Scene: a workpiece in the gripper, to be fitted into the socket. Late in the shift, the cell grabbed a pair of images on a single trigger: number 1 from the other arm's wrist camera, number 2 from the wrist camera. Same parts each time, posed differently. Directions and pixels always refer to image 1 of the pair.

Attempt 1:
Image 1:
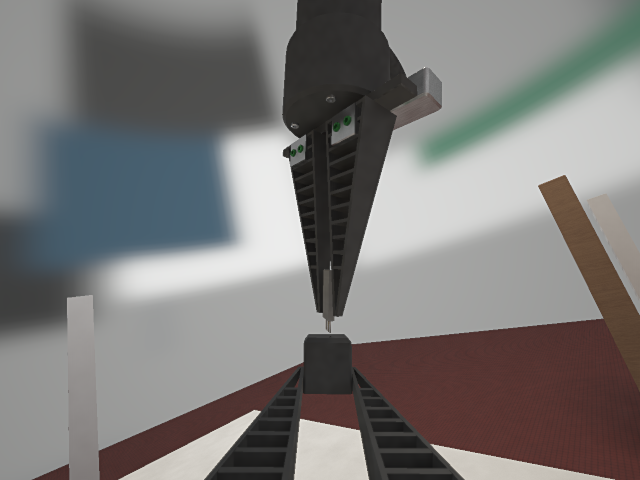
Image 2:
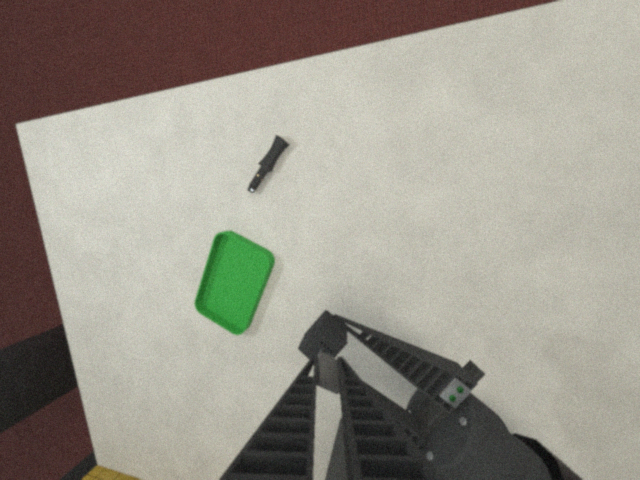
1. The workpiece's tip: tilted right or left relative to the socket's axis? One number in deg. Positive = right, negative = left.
-1
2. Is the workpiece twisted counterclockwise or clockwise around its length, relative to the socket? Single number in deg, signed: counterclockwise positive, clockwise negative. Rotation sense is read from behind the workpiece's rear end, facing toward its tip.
15
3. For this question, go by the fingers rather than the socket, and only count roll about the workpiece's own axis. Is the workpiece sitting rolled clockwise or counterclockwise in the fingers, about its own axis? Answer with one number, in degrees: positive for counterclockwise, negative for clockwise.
-24
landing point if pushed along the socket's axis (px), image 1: [327, 336]
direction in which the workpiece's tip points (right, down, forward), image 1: [-0.02, 1.00, -0.09]

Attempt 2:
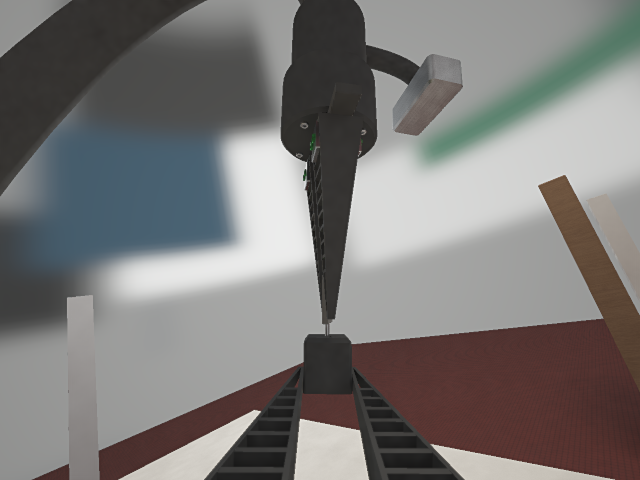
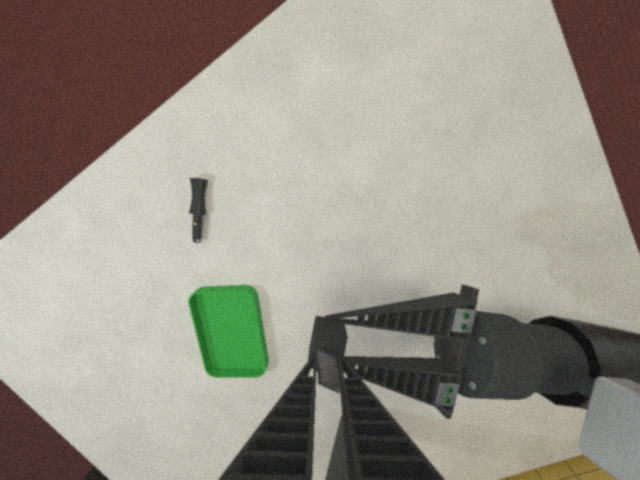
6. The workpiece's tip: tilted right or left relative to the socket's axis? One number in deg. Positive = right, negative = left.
0
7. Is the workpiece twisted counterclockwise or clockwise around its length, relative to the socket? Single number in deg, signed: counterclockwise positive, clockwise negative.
-16
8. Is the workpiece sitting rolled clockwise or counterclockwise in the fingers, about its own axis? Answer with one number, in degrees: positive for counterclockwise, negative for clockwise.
-25
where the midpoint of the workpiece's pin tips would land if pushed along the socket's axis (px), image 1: [327, 335]
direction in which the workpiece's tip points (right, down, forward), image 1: [-0.01, 0.99, -0.17]

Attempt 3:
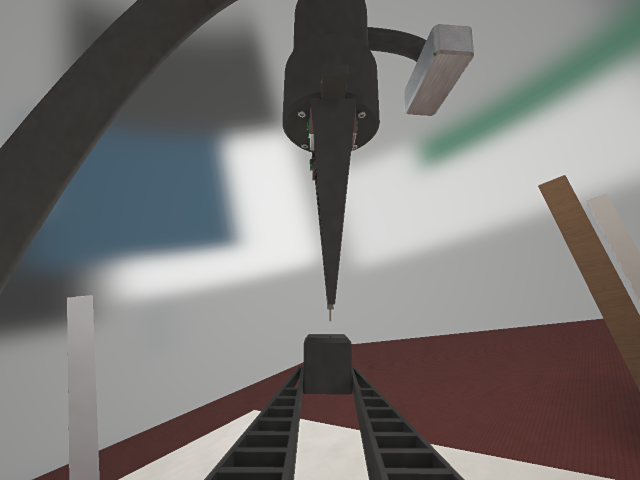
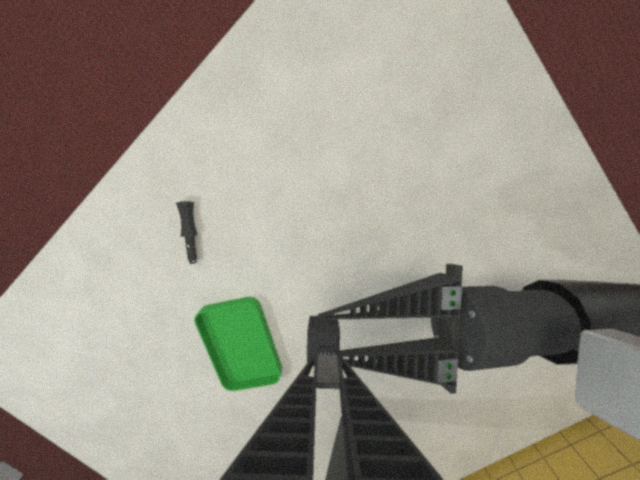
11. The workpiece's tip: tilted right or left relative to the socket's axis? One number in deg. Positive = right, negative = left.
0
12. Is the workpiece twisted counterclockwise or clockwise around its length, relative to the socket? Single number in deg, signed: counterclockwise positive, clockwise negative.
0
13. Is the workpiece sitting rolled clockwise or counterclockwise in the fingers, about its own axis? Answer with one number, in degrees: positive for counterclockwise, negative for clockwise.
0
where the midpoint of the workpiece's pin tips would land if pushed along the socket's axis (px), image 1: [330, 336]
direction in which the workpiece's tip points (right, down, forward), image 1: [-0.01, 0.97, -0.23]
